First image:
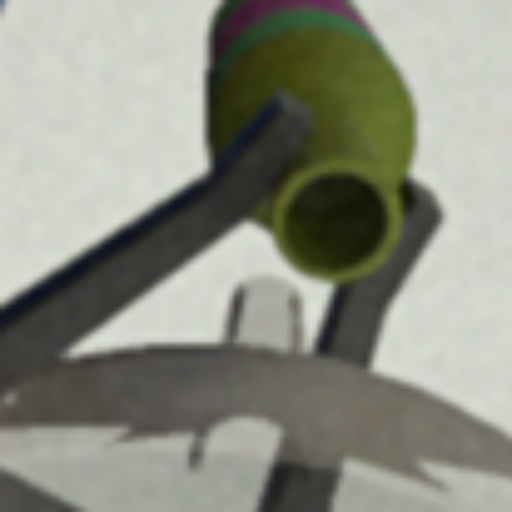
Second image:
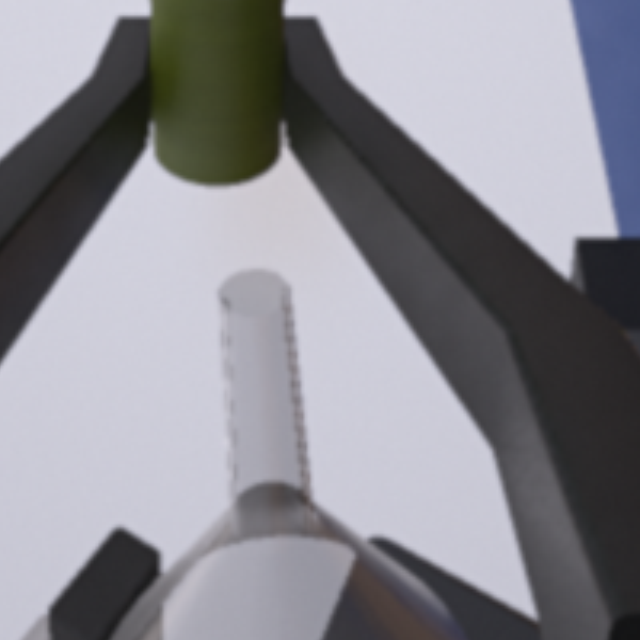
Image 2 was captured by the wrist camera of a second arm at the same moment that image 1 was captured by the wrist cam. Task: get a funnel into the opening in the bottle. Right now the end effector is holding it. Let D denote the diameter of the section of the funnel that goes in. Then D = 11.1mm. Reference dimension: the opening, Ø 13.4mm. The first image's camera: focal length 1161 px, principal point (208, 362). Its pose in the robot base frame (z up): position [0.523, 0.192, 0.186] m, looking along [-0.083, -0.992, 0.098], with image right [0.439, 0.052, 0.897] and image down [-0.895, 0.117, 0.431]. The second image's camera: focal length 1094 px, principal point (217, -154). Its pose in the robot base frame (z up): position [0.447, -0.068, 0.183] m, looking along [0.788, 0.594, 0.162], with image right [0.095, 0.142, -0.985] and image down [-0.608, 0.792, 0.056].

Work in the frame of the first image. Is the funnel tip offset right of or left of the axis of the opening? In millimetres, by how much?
left, 10.3 mm
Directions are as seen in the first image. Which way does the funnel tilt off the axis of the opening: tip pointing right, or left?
right
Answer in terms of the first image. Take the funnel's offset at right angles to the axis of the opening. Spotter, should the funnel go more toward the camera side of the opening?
Yes
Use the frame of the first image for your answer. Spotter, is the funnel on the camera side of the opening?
No
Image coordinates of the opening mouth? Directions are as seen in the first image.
(336, 223)
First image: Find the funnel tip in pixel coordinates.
(266, 309)
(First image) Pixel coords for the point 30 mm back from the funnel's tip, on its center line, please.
(251, 437)
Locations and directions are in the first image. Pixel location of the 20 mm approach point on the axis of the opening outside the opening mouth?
(353, 284)
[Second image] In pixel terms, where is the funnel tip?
(254, 291)
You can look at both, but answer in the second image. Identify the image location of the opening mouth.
(217, 149)
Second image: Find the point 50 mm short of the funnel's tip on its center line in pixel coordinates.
(278, 605)
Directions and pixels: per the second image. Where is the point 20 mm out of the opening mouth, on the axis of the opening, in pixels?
(217, 277)
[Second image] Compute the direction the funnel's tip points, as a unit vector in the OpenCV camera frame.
[-0.08, -0.96, -0.27]
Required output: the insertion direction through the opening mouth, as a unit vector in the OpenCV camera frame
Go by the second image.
[0.00, -0.95, -0.32]
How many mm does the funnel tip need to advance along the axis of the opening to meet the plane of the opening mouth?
13.7 mm
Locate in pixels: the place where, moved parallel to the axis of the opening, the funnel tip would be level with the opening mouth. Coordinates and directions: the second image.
(255, 198)
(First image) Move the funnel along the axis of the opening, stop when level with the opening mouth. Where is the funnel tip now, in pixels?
(261, 266)
